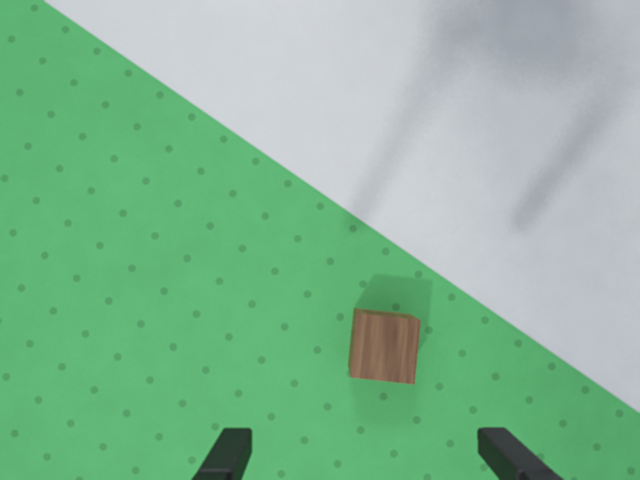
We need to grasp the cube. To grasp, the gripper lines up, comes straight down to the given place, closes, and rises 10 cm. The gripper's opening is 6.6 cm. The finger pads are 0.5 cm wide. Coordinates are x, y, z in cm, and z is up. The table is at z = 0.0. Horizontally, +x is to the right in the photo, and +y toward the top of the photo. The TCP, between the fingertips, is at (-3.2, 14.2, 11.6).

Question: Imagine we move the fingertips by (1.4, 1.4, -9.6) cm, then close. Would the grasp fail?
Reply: No.

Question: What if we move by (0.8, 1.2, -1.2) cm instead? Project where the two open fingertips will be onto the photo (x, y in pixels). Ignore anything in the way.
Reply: (283, 391) and (491, 390)
